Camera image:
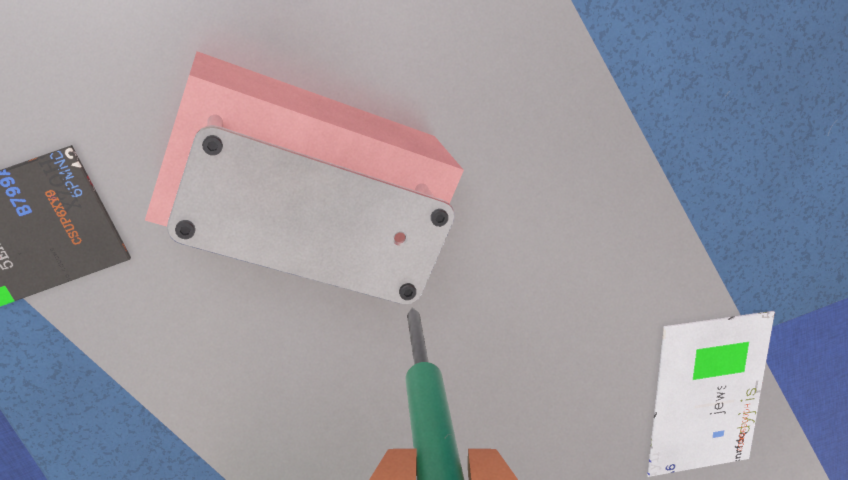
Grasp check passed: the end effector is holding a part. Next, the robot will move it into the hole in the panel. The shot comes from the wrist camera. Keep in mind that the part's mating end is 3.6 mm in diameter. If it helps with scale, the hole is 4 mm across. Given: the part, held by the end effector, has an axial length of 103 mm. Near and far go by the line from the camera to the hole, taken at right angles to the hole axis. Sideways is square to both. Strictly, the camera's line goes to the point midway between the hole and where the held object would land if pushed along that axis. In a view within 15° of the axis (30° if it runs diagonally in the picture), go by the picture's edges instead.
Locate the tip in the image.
(412,308)

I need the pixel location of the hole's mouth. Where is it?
(400,238)

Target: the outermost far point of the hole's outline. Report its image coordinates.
(402,243)

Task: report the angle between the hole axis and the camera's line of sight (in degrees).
25°

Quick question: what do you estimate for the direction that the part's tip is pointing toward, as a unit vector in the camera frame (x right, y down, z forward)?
[-0.08, -0.31, 0.95]

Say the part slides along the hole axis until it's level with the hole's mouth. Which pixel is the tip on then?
(387,251)

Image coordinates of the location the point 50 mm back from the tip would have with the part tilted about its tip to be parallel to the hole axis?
(456,411)

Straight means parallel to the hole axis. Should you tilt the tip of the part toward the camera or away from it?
toward

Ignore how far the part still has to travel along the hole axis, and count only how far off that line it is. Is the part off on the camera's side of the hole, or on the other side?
the other side

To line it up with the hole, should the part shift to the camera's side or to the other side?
the camera's side

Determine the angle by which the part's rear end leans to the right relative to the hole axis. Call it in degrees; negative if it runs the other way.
-5

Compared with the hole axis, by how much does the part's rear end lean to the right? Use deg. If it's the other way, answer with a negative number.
-5
